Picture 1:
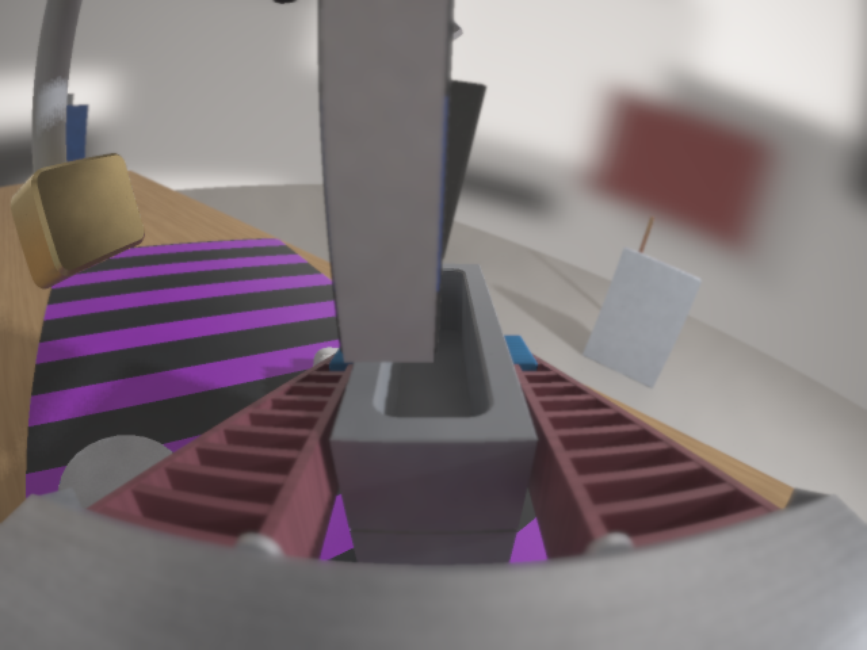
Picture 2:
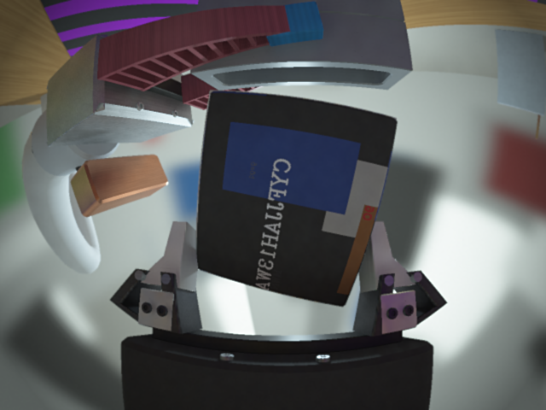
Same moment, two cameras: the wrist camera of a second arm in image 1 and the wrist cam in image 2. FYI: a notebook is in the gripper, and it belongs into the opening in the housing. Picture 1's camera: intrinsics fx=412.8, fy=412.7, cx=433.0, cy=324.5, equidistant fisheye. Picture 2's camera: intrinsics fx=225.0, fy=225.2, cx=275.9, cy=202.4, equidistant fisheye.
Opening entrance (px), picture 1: (433, 317)
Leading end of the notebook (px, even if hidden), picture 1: (394, 259)
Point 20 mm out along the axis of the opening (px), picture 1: (433, 243)
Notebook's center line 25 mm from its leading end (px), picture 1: (394, 163)
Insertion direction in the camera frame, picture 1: [0.00, 0.90, 0.43]
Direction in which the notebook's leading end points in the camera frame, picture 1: [-0.03, 0.82, 0.57]
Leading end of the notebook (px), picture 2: (302, 101)
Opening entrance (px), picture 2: (301, 75)
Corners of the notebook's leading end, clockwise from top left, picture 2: (210, 90), (397, 118), (387, 122), (225, 96)
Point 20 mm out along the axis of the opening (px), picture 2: (301, 114)
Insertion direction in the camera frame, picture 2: [0.00, -0.98, -0.22]
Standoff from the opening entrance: 15.7 mm
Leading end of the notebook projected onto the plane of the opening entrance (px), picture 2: (301, 67)
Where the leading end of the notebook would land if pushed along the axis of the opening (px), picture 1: (397, 315)
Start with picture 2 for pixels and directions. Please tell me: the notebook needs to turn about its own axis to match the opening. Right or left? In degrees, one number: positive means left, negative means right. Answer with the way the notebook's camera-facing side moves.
-3
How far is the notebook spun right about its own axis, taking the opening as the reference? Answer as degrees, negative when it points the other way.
-3
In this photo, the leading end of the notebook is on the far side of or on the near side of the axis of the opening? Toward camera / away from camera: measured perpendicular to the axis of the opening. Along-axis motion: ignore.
Near side
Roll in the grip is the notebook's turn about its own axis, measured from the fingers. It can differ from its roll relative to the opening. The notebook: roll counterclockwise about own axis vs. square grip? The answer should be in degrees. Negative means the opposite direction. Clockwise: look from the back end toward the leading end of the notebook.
+10
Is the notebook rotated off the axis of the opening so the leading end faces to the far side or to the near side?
Near side
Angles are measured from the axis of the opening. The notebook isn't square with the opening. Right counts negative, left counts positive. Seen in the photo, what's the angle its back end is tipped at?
9°
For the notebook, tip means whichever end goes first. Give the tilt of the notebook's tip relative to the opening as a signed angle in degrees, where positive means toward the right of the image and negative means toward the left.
+9°
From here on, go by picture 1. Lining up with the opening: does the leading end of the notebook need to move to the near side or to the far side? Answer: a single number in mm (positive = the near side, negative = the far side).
+1.2
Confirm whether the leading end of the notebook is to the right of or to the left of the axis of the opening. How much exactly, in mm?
9.8 mm left
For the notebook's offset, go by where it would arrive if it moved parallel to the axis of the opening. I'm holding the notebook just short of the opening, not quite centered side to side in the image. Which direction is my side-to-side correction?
Rightward.
